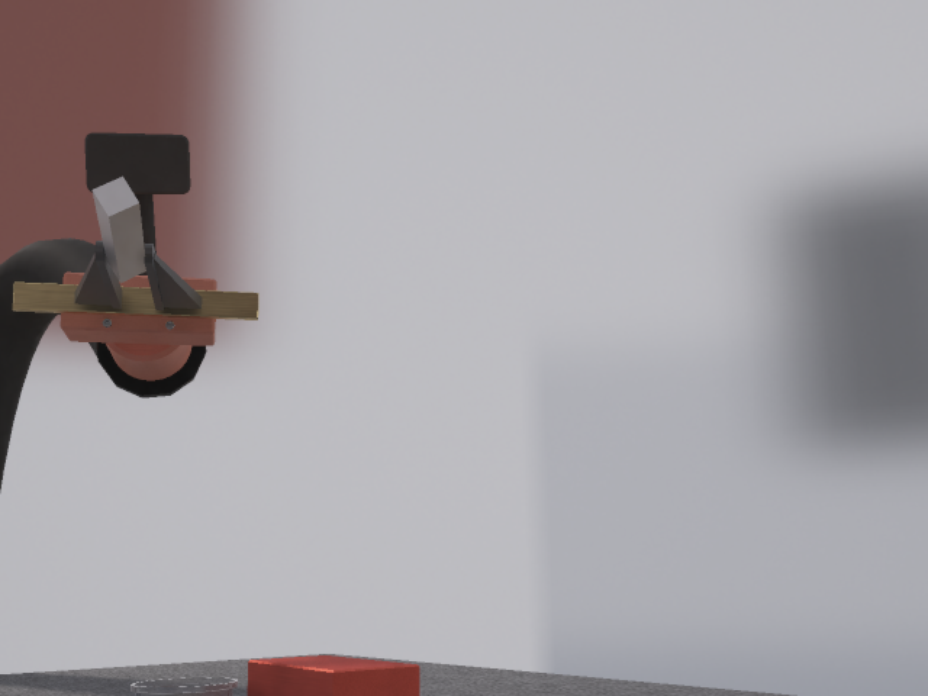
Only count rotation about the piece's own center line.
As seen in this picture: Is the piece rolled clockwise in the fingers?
No

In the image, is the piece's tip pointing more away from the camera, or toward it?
Toward

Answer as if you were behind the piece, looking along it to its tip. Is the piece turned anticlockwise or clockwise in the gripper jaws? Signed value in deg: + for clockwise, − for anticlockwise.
+32

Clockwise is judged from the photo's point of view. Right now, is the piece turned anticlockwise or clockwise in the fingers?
Anticlockwise

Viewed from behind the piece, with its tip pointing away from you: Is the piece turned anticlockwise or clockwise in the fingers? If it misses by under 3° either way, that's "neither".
Clockwise
